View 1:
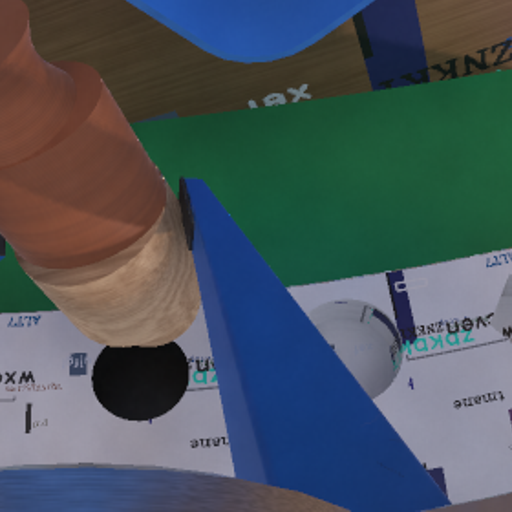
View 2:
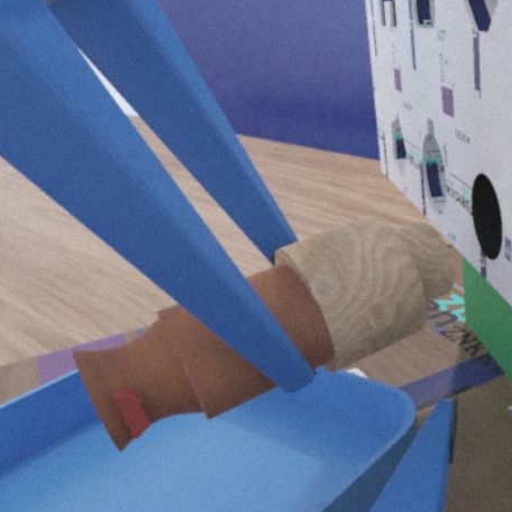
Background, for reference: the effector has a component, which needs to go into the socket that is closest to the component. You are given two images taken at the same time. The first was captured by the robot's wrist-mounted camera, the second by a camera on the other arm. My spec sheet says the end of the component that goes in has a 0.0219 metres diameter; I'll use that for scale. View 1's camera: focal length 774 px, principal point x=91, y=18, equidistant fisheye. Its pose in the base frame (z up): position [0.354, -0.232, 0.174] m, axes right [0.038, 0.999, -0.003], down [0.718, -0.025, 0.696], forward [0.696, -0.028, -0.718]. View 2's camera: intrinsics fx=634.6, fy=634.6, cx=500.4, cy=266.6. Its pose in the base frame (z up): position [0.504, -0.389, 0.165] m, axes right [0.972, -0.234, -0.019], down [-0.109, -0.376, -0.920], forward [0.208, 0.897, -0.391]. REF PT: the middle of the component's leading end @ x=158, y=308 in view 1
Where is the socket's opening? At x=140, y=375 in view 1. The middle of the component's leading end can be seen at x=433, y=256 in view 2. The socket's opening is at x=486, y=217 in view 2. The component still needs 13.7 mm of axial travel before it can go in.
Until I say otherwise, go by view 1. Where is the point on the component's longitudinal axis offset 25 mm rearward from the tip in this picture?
x=115, y=251

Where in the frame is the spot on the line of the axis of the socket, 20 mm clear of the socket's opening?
x=128, y=346

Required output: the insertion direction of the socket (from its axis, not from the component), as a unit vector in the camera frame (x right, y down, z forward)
[0.19, 0.71, 0.68]

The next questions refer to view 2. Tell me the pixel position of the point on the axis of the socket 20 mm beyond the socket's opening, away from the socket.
x=415, y=227

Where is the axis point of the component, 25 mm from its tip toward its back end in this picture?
x=353, y=291

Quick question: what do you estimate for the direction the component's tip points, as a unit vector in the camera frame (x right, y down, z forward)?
[0.79, -0.37, 0.49]

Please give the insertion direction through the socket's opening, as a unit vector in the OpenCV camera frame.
[0.93, -0.16, 0.34]

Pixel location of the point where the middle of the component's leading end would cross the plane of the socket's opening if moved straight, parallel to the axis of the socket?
x=479, y=249

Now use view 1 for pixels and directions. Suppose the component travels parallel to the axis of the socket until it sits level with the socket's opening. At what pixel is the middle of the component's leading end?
x=164, y=329

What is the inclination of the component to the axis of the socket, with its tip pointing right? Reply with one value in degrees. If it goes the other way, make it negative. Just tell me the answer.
12

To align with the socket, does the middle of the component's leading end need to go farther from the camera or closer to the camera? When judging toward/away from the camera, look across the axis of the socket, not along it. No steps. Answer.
Closer

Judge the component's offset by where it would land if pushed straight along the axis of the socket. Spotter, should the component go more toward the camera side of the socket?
Yes

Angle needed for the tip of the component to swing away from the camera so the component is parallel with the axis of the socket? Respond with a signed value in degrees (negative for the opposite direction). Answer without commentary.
12

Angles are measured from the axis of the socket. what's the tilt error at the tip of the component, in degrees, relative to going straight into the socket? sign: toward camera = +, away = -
+12°

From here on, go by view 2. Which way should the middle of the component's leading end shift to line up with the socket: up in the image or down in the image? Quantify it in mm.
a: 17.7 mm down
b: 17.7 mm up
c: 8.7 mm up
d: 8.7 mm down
c

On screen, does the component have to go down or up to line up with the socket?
Up
